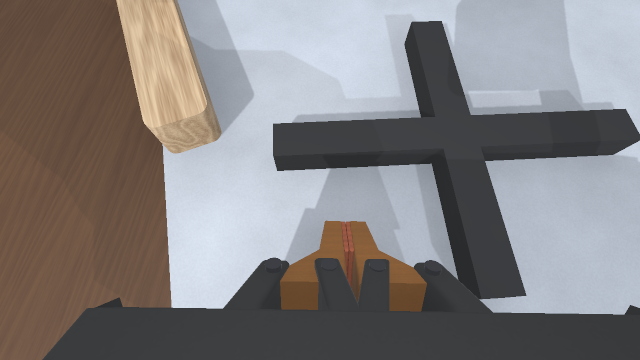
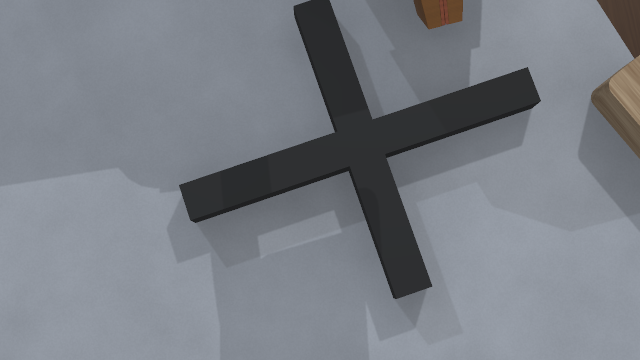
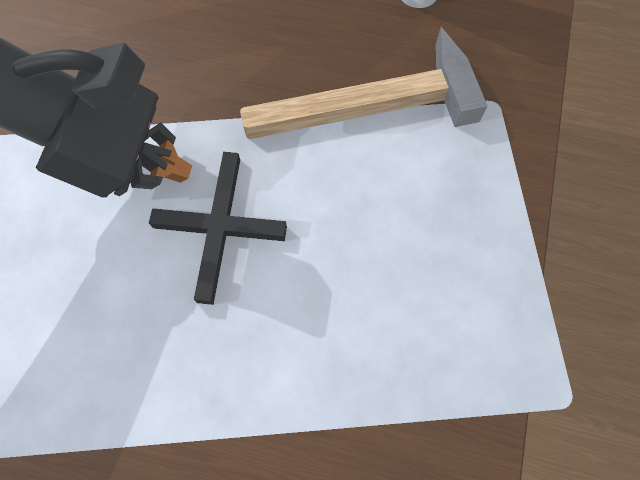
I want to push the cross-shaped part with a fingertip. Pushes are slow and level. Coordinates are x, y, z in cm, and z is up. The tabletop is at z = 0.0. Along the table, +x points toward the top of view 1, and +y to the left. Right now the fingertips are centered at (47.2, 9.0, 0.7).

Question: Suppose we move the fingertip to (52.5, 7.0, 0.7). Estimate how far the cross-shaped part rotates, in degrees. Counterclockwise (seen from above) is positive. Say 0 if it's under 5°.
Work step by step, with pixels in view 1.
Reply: The push goes from (344, 241) to (386, 120).
In view 1, it goes mostly up.
The center of mass is at (450, 140).
The push's line passes left of the center of mass.
Pushing up, left of the center of mass, turns it clockwise.
Answer: -18
